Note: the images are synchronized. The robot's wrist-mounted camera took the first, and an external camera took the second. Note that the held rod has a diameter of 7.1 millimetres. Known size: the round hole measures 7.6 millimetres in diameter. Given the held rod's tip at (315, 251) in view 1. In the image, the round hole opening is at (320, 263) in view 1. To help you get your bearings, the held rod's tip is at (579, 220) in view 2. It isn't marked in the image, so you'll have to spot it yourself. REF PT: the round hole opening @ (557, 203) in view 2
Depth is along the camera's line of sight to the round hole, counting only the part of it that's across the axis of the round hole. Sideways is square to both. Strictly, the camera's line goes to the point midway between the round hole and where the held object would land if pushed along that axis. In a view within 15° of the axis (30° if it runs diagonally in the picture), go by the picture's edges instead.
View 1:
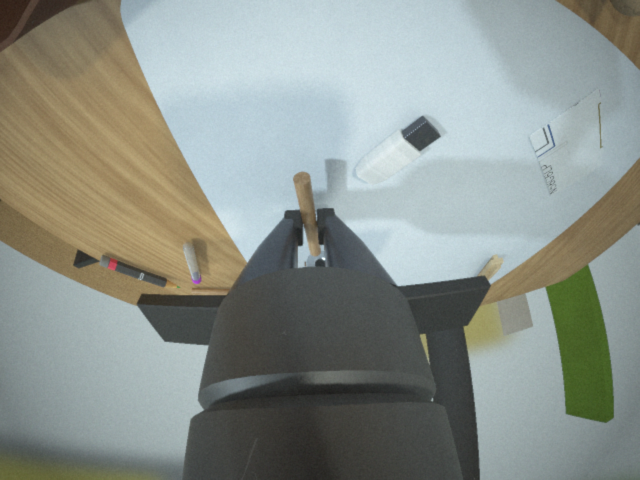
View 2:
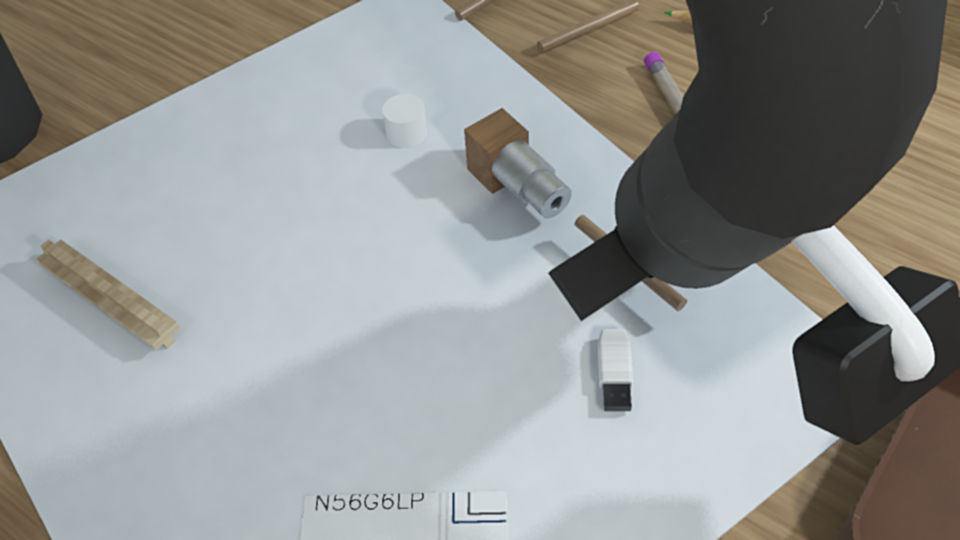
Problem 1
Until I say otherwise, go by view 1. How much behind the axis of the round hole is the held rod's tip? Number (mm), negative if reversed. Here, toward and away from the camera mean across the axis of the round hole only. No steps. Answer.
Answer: 3
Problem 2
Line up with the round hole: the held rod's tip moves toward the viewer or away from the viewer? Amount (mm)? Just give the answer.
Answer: 3 mm toward
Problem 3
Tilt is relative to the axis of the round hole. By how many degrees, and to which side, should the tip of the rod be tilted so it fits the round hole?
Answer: 3° to the left
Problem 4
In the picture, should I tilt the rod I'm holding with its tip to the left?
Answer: Yes
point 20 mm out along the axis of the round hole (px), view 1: (320, 250)
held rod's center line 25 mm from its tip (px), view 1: (311, 231)
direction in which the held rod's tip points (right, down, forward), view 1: [0.07, 0.48, 0.88]
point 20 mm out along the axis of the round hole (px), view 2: (583, 227)
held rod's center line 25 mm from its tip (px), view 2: (615, 250)
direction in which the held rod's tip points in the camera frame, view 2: [-0.64, -0.59, 0.49]
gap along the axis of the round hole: 14 mm
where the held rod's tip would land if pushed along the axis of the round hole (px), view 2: (561, 203)
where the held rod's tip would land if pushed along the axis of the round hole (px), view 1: (315, 259)
